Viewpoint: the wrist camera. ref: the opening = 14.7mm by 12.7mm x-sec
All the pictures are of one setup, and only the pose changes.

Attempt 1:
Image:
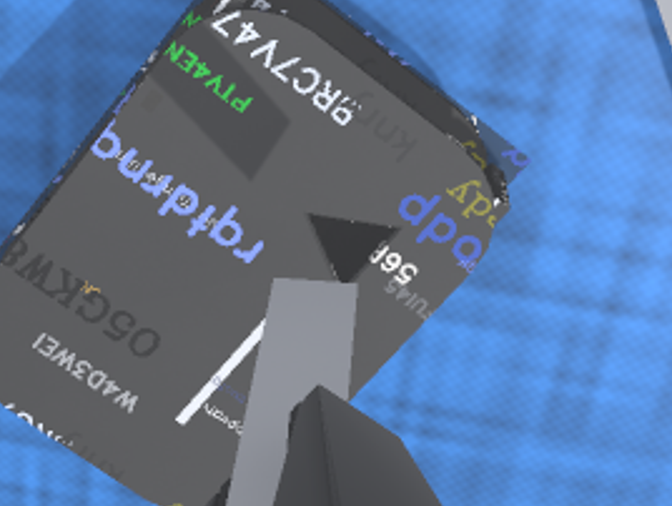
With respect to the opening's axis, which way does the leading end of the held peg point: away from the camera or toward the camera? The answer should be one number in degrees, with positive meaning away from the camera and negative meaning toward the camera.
-1

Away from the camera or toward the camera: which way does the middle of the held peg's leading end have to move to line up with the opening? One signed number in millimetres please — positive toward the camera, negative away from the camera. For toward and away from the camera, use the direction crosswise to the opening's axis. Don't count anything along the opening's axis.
-3.3

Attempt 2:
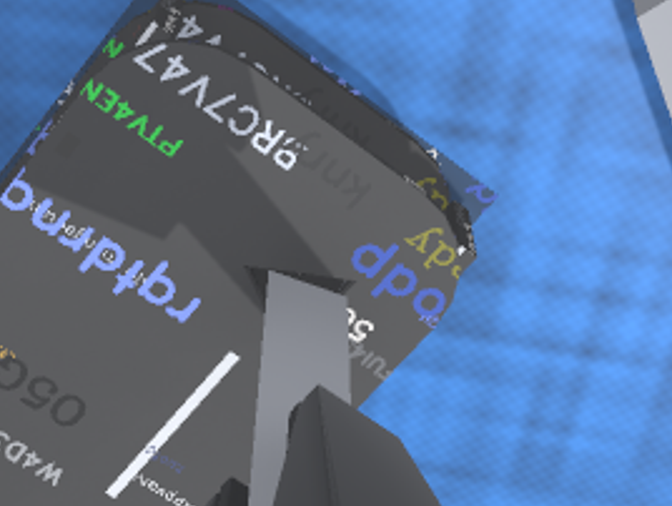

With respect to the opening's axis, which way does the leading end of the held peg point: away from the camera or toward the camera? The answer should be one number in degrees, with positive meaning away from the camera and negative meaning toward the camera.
+1

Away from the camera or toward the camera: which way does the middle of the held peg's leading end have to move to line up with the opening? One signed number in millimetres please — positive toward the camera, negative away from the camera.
-0.6

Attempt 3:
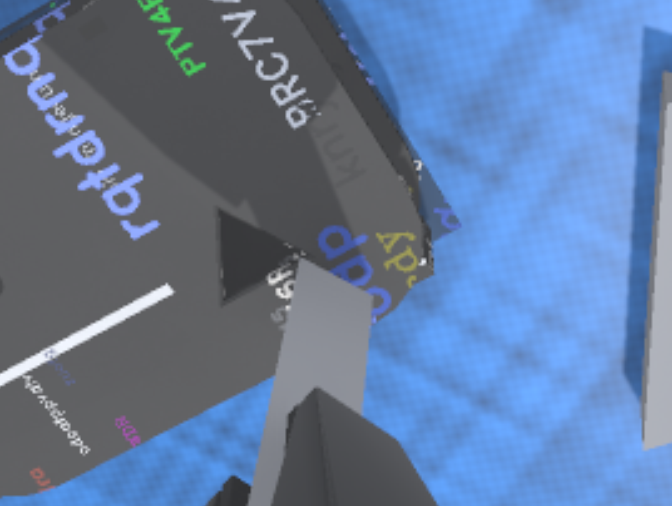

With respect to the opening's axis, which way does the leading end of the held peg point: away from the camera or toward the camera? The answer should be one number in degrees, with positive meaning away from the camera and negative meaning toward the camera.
-2

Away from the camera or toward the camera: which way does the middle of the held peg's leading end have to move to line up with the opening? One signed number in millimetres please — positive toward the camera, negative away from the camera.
+2.7

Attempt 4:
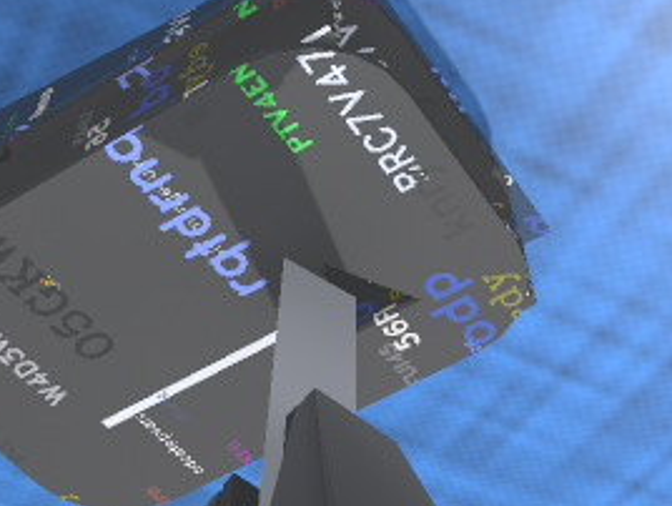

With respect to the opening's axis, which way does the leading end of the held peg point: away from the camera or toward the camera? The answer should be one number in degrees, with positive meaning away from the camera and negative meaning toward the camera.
+11

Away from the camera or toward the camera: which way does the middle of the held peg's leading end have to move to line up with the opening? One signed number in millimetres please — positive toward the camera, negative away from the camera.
-3.5

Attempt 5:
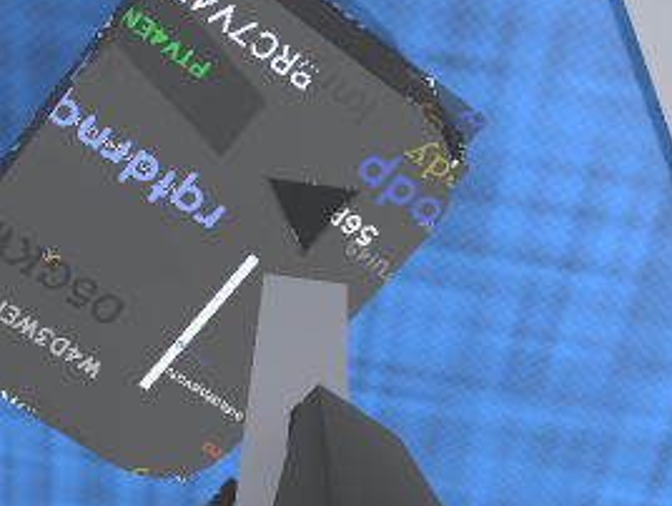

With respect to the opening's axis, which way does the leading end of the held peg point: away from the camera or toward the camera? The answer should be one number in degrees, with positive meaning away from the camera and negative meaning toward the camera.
0

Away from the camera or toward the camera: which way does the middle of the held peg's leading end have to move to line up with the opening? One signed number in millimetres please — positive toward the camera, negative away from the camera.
0.0

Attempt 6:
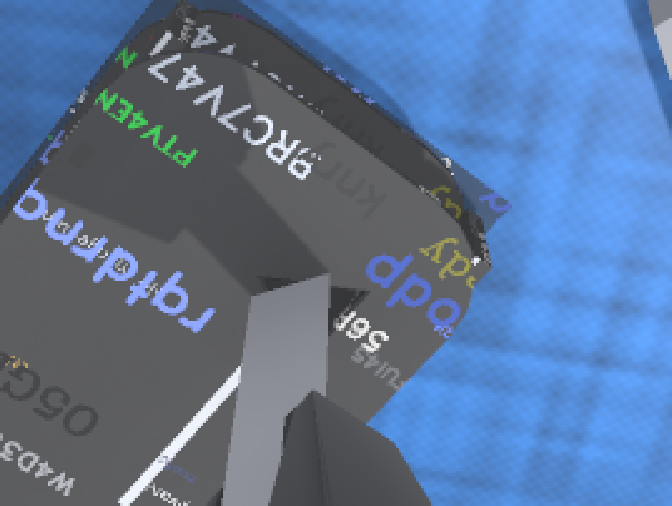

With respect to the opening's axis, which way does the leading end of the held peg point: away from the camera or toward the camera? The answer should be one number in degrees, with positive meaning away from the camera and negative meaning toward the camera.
0

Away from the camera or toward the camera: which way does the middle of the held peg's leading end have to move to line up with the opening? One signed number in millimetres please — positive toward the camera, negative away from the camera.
-1.1

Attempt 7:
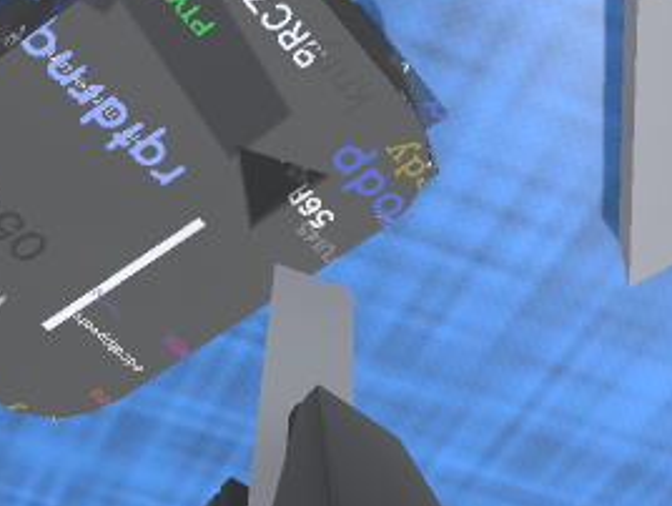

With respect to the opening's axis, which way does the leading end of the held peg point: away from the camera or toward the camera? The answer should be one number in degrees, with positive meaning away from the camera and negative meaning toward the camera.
+10

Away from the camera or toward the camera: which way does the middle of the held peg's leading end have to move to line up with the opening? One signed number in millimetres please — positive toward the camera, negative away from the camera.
+4.1

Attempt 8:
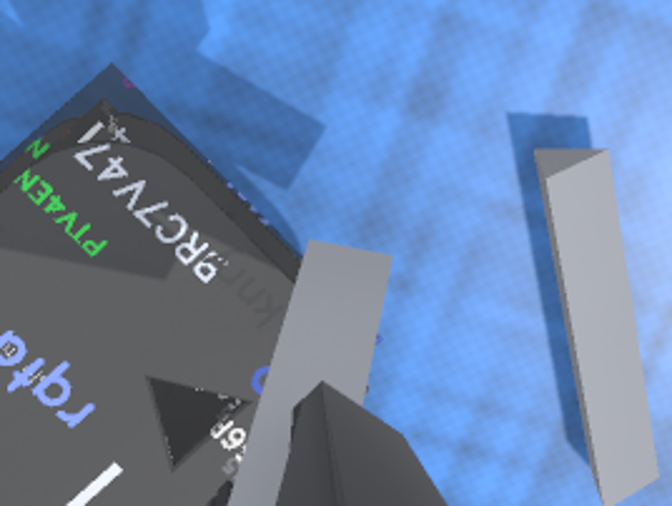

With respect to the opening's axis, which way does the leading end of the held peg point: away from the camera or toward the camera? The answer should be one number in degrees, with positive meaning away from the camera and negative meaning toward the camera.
-12

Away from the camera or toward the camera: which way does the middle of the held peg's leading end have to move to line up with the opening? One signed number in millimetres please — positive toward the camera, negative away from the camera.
-18.8
